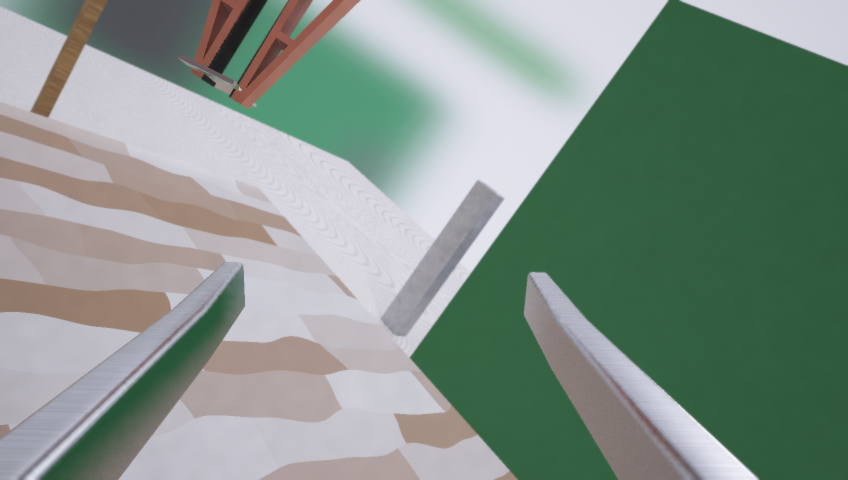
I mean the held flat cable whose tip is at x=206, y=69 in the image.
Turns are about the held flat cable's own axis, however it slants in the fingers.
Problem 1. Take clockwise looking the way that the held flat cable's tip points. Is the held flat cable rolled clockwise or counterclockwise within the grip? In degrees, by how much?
clockwise, 7 deg
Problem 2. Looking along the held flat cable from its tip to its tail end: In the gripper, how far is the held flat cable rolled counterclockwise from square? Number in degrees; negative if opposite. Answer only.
+7
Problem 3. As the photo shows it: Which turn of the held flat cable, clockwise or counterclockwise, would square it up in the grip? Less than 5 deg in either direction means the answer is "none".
clockwise
